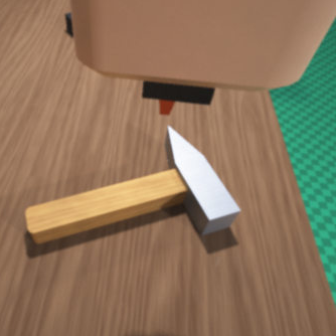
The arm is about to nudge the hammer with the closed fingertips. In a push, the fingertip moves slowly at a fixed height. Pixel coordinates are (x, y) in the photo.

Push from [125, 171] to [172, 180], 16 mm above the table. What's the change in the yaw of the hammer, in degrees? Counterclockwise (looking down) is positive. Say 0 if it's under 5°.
18
